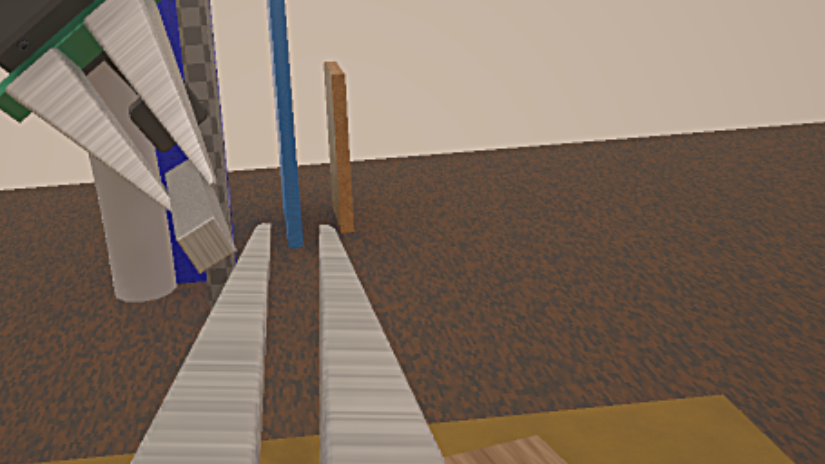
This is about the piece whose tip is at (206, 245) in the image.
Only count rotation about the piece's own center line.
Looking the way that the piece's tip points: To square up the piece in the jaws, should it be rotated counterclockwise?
no
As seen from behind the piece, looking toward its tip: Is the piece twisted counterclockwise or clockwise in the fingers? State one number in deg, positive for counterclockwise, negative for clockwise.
8.8
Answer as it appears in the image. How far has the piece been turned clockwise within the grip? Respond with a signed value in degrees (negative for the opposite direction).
8.8
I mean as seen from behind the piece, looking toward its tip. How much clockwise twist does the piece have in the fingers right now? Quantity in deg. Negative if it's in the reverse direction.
-8.8
